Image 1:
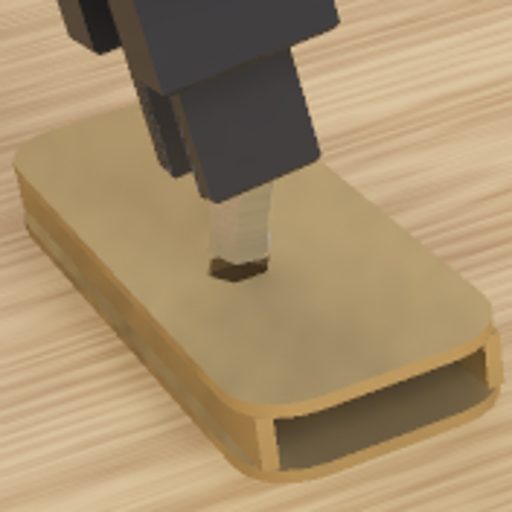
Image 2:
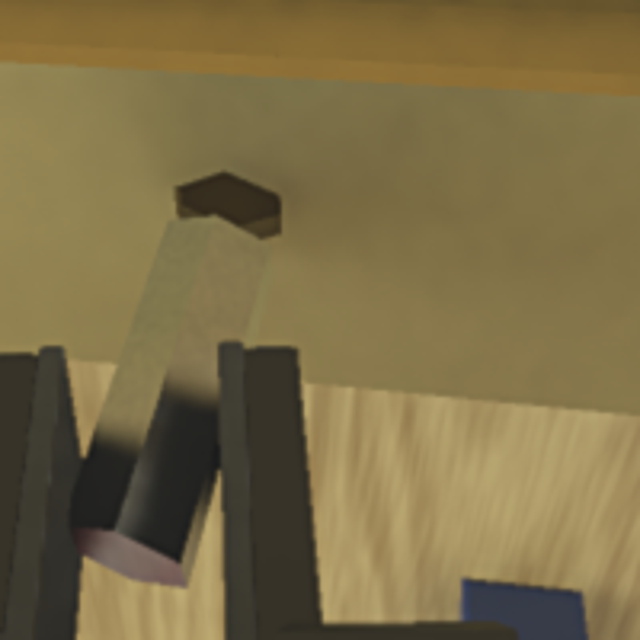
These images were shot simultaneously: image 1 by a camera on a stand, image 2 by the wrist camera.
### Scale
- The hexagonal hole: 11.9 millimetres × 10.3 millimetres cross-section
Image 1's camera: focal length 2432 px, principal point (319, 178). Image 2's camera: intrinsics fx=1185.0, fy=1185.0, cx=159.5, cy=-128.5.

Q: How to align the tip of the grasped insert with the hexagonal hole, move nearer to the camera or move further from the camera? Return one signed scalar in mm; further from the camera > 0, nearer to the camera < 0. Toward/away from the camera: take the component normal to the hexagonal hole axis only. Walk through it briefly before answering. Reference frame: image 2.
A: Image 2: tip at (221, 248), hexagonal hole at (228, 210)
Image 1: tip at (239, 245), hexagonal hole at (238, 265)
Let g be the gap along the axis, d the offset away from image 2's camera, and s the offset to the right in image 2
s ≈ -0.2 mm
In image 2 it looks 3.5 mm out along the axis: 0.8 g + 0.6 d = 3.5
In image 1 it looks 0.7 mm across the axis (right is positive): 0.98 d - 0.21 s = 0.7
Solving: g = 3.9 mm, d = 0.7 mm
Final answer: -0.7
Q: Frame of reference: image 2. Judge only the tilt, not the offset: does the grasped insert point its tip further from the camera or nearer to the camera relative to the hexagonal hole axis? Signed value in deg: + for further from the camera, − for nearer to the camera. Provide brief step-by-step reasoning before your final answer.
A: If it were straight, the grasped insert would be seen about 55° from end-on
It's seen about 63° from end-on
Its tail end leans 63 - 55 = 8° further from the camera, so its tip points nearer to the camera
Final answer: -8
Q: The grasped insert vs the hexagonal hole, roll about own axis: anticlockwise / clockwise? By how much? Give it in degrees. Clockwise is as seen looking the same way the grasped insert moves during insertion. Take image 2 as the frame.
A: clockwise, 1°
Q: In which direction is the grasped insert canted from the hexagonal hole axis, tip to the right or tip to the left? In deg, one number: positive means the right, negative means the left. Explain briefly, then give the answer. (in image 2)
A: Tip at (221, 248)
20 mm back along its center line: (154, 460)
If it were straight, that would be at (192, 455)
The difference has a component of 37.7 px to the left
At about 12.18 px/mm, that's 37.7 / 12.18 = 3.1 mm
Its tail end leans asin(3.1 / 20) = 9° that way, so its tip points to the right
Final answer: 9
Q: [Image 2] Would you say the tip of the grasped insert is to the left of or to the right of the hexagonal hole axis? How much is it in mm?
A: left, 0.2 mm
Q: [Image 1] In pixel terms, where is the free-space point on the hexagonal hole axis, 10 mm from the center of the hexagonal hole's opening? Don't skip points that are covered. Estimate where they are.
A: (230, 214)
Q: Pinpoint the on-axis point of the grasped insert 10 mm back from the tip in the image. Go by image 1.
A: (242, 197)
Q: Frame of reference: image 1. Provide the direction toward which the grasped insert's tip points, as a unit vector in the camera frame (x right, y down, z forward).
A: [-0.07, 0.84, 0.55]
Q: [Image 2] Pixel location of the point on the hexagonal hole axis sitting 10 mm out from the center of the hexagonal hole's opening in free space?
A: (216, 301)
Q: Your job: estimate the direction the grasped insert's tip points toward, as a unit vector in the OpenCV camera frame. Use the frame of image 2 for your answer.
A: [0.31, -0.67, 0.67]
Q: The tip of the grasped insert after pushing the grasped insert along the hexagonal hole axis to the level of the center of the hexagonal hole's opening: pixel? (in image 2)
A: (225, 214)
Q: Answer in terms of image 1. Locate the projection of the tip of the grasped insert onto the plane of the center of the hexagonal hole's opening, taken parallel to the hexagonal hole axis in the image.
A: (242, 265)
